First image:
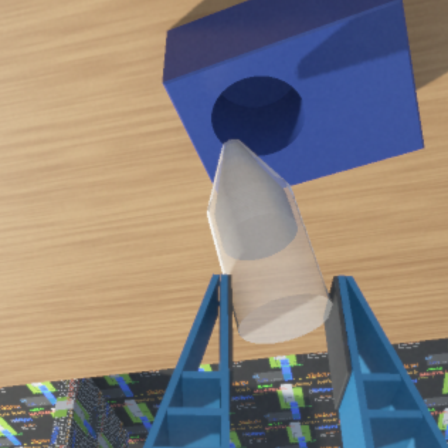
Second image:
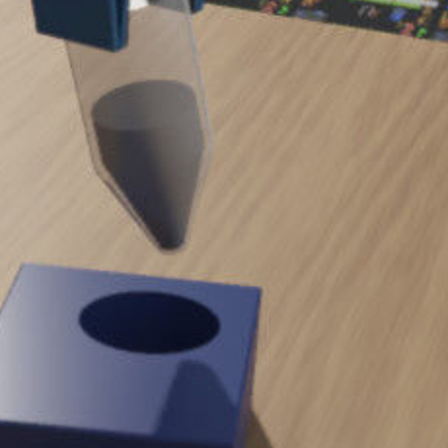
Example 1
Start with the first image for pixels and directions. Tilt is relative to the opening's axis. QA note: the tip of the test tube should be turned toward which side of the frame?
Right

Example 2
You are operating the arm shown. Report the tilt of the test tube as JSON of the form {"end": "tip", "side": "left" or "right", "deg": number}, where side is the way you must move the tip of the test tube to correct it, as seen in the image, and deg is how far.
{"end": "tip", "side": "right", "deg": 12}

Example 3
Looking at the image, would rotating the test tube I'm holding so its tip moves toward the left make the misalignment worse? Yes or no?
Yes

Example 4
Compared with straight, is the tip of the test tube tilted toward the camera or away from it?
The tip is tilted 10° toward the camera.

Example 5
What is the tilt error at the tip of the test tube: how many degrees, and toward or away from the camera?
10° toward the camera

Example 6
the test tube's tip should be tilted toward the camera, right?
no

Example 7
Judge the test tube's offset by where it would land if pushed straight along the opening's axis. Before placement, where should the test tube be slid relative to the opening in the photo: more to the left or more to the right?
It should be slid more to the right.

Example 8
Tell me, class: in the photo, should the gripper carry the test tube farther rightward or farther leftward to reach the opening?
It should carry it farther rightward.
